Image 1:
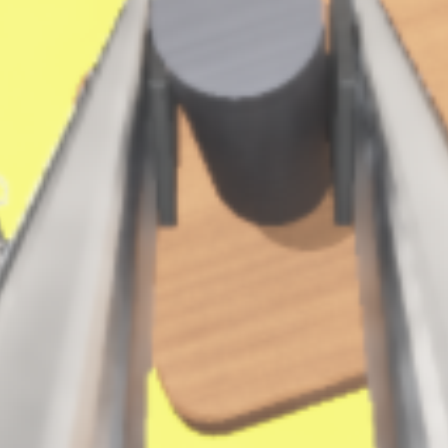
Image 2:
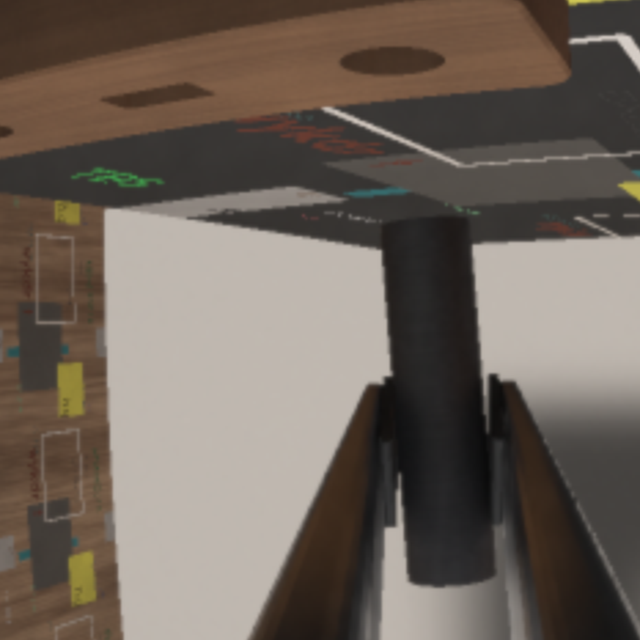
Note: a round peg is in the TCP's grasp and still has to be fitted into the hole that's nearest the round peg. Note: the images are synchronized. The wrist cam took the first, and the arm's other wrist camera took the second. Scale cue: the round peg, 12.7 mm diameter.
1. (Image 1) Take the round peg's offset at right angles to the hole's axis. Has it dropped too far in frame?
Yes

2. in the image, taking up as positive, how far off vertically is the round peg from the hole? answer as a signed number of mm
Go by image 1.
-3.6 mm

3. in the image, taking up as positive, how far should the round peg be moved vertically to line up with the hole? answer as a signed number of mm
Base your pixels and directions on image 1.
+3.6 mm

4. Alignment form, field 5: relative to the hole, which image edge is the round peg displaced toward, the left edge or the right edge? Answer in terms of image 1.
Left edge

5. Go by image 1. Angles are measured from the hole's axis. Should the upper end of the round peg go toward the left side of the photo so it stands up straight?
No
